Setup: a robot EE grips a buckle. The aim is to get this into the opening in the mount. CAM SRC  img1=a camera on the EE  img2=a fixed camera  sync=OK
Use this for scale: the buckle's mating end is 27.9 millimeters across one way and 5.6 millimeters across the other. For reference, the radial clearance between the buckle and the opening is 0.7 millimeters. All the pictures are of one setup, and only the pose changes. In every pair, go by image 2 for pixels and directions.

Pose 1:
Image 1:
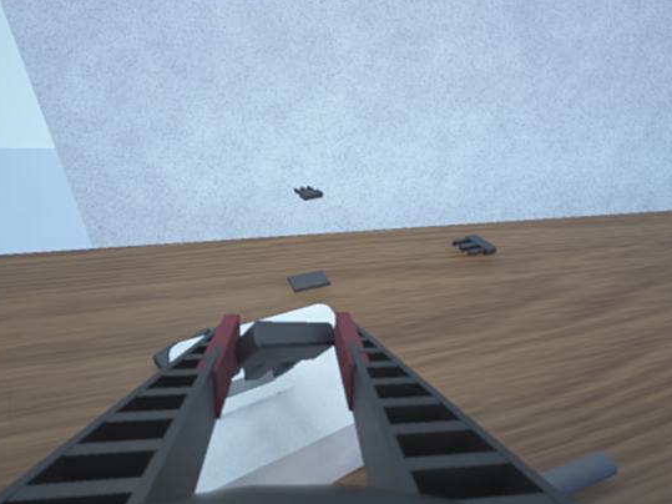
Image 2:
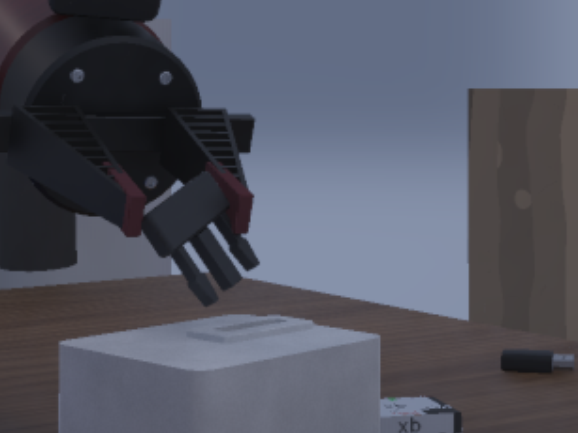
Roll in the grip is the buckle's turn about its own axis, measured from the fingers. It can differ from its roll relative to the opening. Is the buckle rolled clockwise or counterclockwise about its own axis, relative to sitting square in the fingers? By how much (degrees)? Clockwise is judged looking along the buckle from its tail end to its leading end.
counterclockwise, 16 degrees

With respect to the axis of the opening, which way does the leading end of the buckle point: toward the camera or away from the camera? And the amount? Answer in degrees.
away, 2 degrees
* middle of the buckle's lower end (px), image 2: (233,285)

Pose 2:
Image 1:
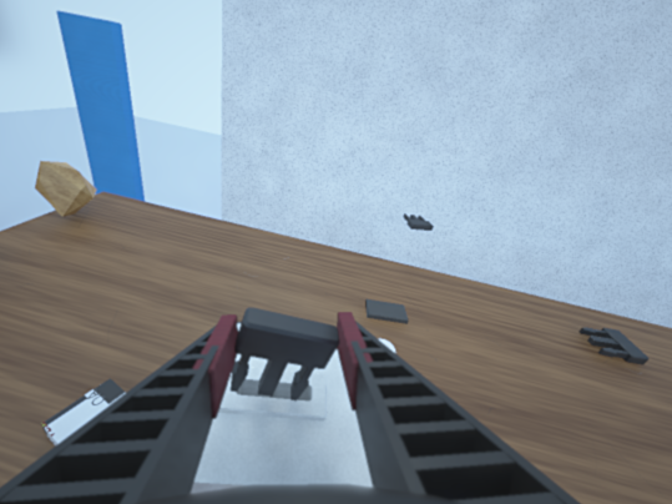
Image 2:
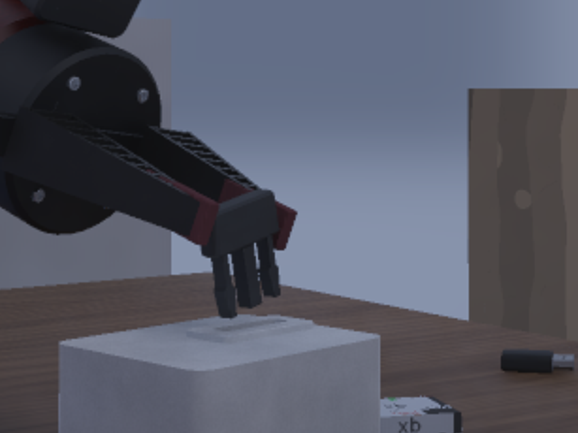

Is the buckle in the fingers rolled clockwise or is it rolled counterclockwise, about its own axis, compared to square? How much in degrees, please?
0 degrees

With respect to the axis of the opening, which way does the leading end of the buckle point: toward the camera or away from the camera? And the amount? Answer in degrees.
away, 8 degrees
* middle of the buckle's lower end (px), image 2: (250,305)

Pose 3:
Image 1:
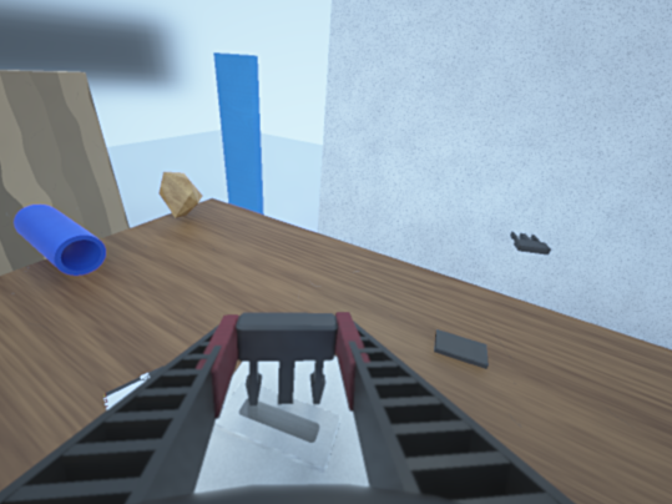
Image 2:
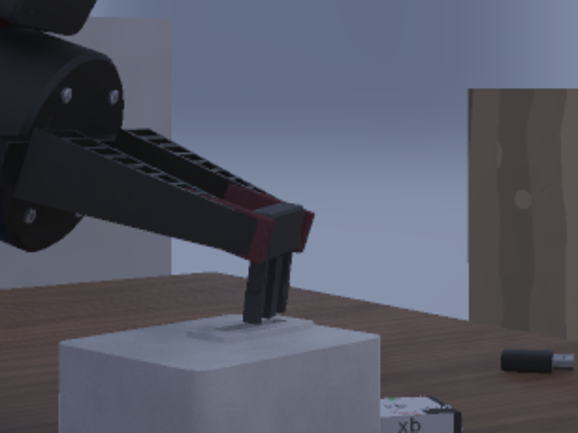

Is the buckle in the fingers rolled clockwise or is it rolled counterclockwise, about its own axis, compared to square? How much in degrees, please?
0 degrees

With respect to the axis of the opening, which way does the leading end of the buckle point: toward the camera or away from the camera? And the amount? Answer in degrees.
away, 4 degrees
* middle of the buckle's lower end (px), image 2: (264,316)

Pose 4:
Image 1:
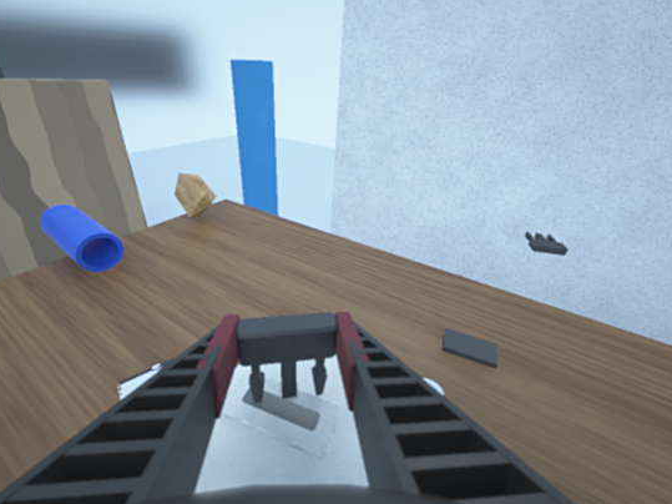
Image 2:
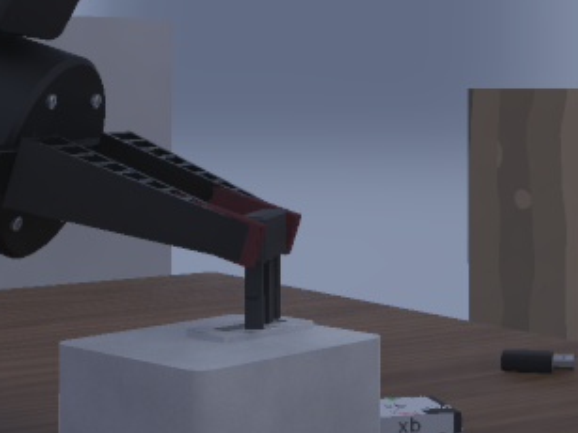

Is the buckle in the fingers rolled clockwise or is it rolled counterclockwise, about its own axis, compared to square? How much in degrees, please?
counterclockwise, 4 degrees

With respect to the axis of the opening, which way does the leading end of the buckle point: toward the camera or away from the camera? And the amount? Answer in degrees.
0 degrees
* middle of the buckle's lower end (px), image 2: (263,323)
